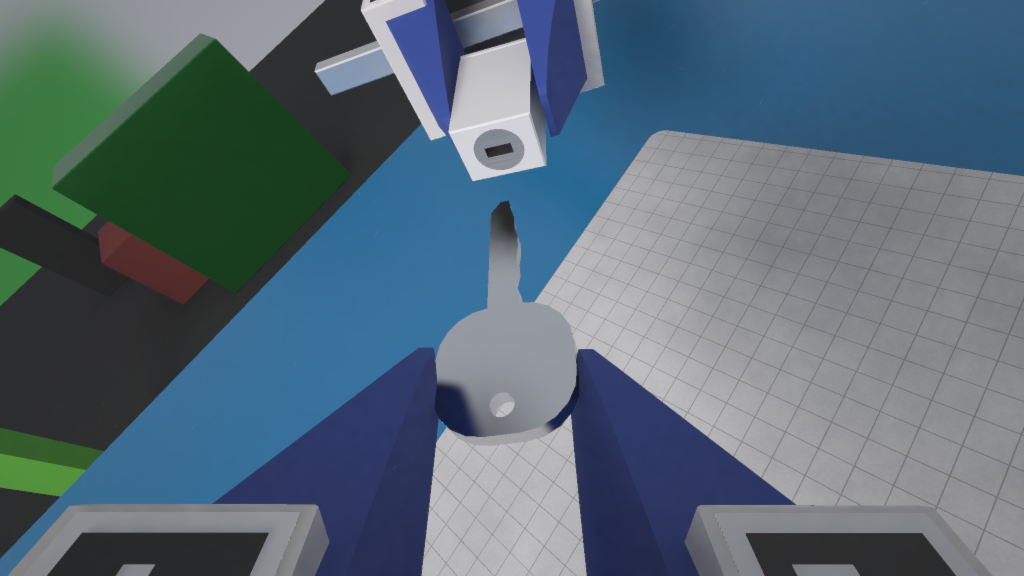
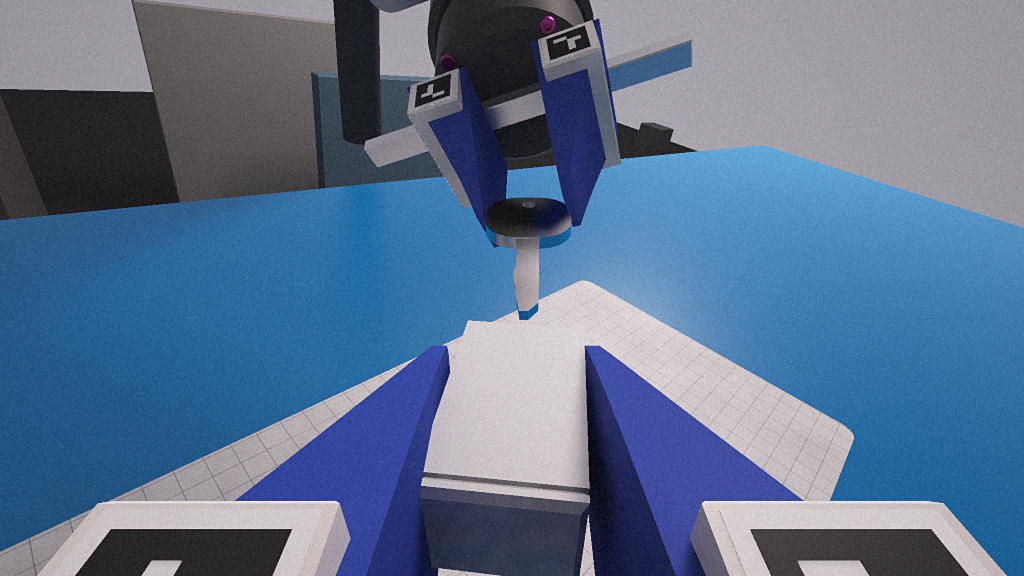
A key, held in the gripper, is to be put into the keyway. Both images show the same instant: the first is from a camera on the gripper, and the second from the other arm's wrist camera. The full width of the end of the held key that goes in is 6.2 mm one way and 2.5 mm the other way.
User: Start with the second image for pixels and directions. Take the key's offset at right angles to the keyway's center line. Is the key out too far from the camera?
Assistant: Yes
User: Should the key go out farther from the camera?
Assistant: No
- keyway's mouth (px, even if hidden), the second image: (524, 359)
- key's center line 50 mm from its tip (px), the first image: (505, 420)
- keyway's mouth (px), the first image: (499, 150)
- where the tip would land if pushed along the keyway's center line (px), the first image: (508, 155)
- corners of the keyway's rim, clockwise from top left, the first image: (484, 148), (510, 142), (513, 152), (488, 157)
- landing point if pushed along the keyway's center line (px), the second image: (515, 367)
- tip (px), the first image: (506, 205)
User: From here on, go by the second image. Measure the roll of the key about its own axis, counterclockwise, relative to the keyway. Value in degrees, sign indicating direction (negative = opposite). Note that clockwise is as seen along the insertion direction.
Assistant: -0.8
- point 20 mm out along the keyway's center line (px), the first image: (495, 212)
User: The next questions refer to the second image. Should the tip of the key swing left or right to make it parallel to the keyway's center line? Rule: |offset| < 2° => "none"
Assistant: left
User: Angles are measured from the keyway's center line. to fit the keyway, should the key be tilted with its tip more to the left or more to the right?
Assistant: left
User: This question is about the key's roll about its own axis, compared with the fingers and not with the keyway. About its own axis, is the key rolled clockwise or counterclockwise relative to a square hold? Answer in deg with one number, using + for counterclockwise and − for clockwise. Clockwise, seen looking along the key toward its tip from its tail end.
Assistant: 17.2
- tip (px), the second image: (523, 315)
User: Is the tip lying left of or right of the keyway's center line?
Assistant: left
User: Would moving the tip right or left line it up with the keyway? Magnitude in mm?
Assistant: right, 1.5 mm
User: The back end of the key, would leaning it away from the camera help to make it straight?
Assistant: Yes
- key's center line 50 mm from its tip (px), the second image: (529, 207)
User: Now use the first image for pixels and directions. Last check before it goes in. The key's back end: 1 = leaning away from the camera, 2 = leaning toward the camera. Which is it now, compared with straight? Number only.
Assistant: 2
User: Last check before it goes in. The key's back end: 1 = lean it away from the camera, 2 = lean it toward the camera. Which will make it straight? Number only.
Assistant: 1
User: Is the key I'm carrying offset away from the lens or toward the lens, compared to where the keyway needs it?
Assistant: It's offset away from the lens.
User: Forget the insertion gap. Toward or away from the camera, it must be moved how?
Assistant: Toward the camera
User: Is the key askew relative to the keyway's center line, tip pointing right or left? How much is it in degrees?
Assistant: left, 1.3°
